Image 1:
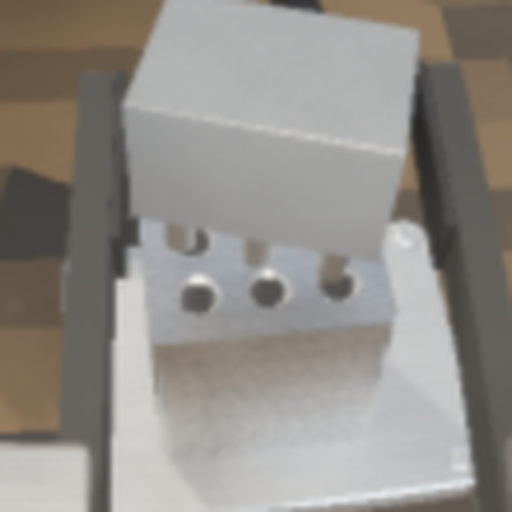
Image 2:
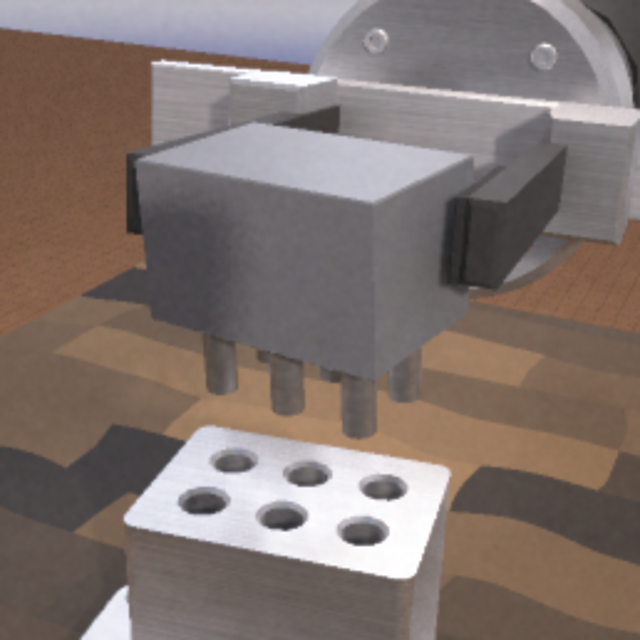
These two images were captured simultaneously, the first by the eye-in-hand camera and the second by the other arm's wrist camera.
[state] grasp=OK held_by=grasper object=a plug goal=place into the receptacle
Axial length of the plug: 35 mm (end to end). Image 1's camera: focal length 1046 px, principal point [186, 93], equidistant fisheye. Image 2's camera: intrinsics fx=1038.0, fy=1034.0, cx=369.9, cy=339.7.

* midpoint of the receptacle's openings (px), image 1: [264, 260]
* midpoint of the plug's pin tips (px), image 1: [263, 226]
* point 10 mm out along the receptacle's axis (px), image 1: [265, 226]
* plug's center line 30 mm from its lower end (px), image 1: [276, 91]
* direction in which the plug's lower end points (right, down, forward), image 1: [-0.01, 0.72, 0.69]
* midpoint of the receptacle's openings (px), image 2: [295, 493]
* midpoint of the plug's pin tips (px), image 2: [312, 391]
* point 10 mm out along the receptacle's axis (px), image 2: [296, 435]
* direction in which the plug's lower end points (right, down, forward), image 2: [0.00, 0.91, 0.42]
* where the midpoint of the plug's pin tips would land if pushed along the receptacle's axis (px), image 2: [310, 481]
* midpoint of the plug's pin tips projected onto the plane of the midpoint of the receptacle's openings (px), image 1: [261, 280]

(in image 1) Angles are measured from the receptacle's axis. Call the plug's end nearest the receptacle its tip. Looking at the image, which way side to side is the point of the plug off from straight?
Left

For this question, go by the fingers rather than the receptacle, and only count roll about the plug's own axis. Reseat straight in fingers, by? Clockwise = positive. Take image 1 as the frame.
-14.0°

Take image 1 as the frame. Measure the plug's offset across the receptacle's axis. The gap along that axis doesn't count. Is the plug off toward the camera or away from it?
toward

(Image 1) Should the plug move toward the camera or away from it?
away

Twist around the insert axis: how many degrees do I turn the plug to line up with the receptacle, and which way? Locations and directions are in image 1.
18.0°, counterclockwise

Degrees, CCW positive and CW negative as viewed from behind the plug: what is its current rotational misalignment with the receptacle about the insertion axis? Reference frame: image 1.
-18.0°

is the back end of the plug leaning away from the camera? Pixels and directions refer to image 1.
yes

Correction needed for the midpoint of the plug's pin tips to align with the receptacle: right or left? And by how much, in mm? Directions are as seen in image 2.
left, 2.2 mm

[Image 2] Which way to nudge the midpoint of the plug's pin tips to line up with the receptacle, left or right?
left
